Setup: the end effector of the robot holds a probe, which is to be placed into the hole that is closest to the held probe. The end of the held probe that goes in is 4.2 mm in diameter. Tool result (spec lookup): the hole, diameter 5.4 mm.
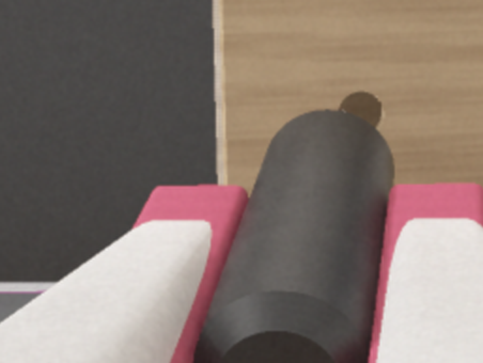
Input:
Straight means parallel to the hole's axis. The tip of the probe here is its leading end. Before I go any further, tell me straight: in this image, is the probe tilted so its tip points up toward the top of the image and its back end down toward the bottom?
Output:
Yes
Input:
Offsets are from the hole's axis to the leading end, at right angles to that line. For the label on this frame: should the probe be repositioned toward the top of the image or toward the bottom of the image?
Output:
Bottom
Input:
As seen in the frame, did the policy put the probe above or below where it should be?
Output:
Above
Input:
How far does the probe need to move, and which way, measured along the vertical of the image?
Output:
0.7 mm toward the bottom
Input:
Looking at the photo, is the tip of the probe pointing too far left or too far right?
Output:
It's pointing too far right.
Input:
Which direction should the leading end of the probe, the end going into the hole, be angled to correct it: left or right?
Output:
left
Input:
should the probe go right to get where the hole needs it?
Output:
yes
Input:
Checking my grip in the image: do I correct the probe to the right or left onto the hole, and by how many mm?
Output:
Right, 2.4 mm
